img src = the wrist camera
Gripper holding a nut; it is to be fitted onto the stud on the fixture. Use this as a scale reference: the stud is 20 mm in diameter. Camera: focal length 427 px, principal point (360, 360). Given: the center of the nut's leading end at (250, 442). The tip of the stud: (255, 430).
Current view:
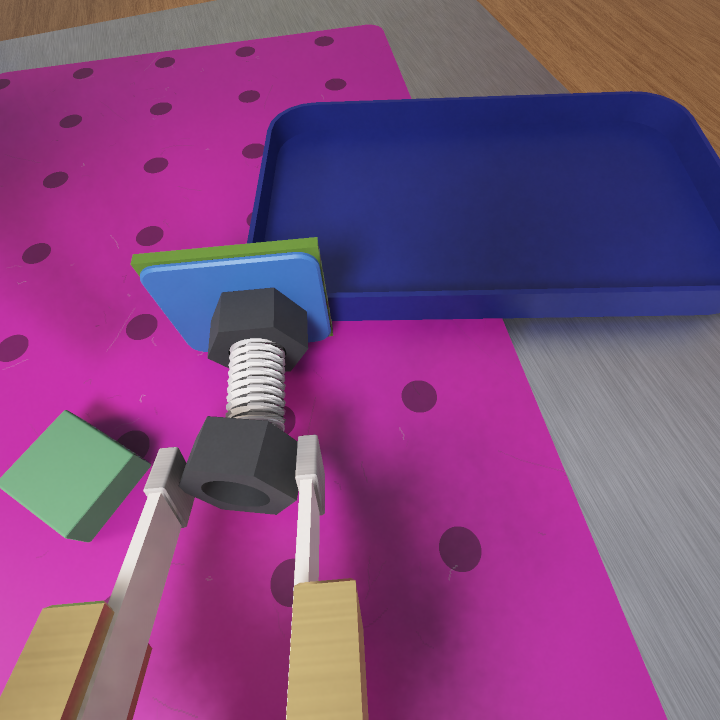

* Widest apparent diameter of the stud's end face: 56 px
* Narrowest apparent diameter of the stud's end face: 19 px
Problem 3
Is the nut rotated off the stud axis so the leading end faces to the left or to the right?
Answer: Right
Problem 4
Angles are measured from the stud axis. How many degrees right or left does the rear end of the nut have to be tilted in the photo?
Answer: 13° right.
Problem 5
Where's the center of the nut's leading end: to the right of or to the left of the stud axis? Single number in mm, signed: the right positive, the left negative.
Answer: -1.3
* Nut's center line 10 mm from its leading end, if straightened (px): (249, 473)
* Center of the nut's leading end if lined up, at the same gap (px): (255, 444)
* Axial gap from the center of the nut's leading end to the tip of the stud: 4.8 mm
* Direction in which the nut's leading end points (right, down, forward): [0.11, -0.79, 0.60]
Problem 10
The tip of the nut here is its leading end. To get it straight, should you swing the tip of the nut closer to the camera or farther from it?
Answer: closer
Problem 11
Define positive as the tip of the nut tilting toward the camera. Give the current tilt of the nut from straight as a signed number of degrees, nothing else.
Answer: -6
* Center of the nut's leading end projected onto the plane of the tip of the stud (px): (251, 428)
